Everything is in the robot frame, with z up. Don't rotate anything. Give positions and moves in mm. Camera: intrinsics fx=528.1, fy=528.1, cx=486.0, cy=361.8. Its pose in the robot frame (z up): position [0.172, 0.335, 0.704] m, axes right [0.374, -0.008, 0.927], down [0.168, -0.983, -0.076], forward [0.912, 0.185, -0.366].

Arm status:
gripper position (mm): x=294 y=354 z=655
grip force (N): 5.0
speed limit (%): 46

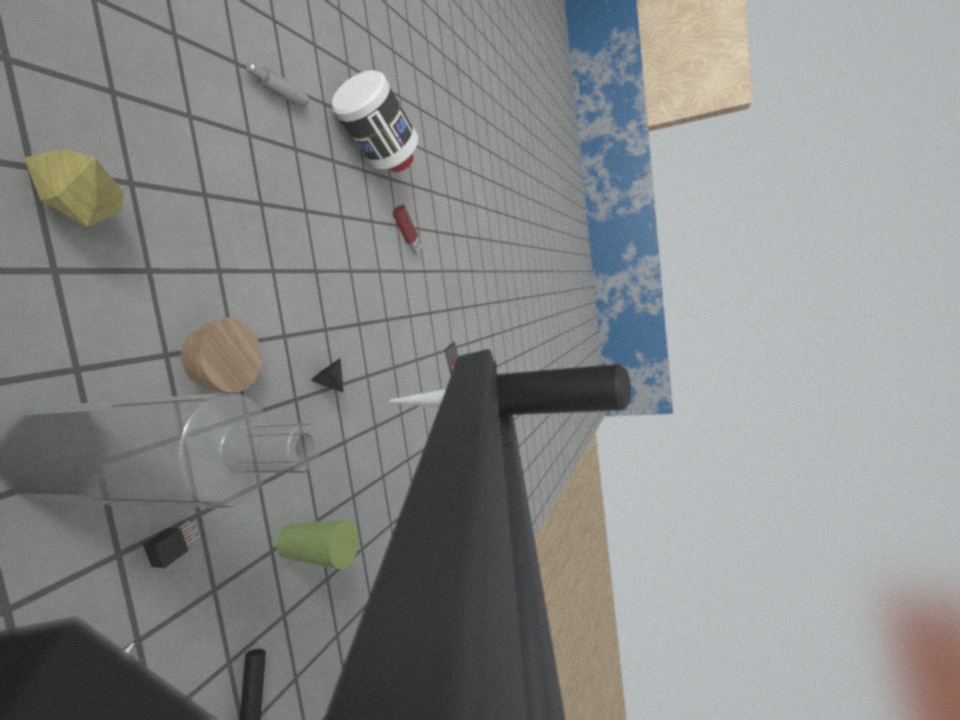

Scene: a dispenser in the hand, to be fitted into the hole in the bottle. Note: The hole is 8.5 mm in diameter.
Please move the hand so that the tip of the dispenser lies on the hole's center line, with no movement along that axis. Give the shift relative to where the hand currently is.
x=4 y=-12 z=0

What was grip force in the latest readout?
5.0 N

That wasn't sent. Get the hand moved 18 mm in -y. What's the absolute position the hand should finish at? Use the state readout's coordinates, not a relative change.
x=294 y=336 z=655
